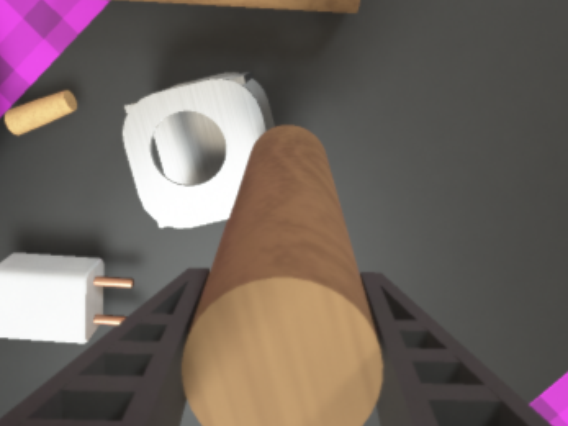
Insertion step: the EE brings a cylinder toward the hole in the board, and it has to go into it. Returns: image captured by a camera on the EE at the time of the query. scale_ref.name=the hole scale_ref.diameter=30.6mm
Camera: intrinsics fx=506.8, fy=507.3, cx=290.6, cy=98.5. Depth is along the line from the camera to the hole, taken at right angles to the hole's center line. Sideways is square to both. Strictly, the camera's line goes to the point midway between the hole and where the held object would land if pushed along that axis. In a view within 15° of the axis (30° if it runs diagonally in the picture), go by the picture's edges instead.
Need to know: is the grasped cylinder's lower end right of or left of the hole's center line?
Right
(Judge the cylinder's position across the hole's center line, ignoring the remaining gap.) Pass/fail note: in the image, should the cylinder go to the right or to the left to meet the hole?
To the left
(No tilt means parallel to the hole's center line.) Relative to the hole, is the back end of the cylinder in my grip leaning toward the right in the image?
Yes
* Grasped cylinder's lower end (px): (287, 163)
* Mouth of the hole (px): (188, 149)
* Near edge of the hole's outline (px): (207, 116)
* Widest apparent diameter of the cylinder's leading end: 79 px
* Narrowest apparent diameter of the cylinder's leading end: 76 px
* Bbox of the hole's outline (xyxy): [150, 111, 226, 186]
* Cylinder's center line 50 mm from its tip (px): (286, 211)
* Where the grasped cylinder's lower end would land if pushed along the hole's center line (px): (288, 157)
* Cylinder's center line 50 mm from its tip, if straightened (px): (281, 209)
